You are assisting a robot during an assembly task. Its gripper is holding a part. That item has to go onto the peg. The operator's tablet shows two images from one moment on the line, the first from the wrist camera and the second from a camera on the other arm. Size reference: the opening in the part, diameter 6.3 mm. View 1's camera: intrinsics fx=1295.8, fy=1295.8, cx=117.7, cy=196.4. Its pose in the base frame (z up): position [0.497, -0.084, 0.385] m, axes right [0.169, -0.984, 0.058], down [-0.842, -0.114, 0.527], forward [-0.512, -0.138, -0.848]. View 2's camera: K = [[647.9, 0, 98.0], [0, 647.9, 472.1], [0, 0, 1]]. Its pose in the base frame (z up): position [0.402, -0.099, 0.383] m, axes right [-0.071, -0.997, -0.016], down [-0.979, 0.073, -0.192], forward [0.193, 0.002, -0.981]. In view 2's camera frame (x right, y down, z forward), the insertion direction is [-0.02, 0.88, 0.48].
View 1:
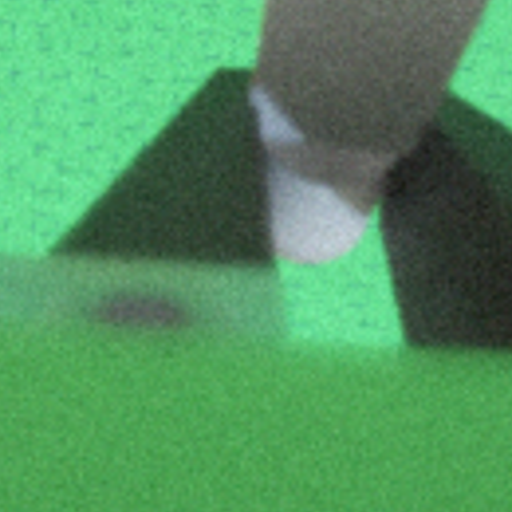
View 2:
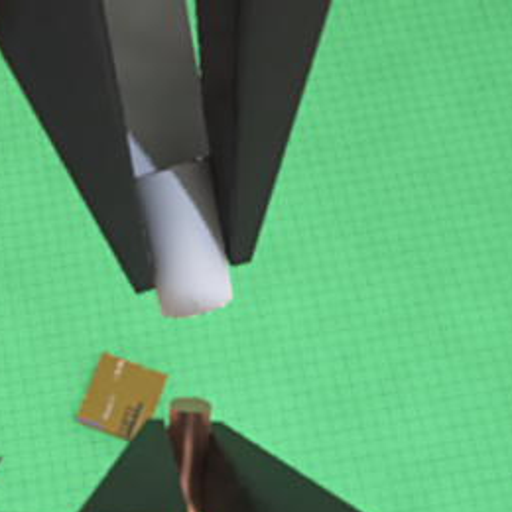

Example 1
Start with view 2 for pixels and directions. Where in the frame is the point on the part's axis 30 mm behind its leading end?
(149, 75)
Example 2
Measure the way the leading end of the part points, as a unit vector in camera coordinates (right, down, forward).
[0.27, 0.84, 0.47]
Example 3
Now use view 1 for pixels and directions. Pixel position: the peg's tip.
(238, 363)
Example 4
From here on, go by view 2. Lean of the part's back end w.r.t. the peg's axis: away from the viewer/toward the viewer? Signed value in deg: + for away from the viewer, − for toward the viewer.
-3
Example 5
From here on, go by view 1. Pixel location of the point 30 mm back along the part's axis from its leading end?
(353, 47)
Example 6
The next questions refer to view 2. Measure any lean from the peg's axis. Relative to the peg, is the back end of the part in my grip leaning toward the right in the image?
No
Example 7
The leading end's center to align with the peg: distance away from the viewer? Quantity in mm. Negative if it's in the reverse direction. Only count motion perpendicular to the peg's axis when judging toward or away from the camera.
-11.9
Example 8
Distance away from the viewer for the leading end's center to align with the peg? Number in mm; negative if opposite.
-11.9
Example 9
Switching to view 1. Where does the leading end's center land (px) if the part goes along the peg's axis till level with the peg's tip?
(260, 238)
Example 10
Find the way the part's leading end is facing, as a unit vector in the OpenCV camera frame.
[0.04, 0.33, 0.94]
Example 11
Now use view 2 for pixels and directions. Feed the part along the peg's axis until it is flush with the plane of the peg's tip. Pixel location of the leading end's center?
(190, 375)
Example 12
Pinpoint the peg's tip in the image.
(190, 404)
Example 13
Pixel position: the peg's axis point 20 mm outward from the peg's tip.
(204, 255)
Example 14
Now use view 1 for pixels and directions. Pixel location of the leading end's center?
(305, 204)
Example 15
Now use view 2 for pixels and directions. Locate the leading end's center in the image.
(196, 305)
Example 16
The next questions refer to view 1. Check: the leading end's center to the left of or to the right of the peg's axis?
right
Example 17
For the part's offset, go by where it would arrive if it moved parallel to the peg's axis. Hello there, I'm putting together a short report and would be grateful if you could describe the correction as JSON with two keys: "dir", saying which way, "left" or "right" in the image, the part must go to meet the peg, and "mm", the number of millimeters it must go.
{"dir": "left", "mm": 2.5}
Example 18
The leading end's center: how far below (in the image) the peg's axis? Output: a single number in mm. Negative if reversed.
-11.6
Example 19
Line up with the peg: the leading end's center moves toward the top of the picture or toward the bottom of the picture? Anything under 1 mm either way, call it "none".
down
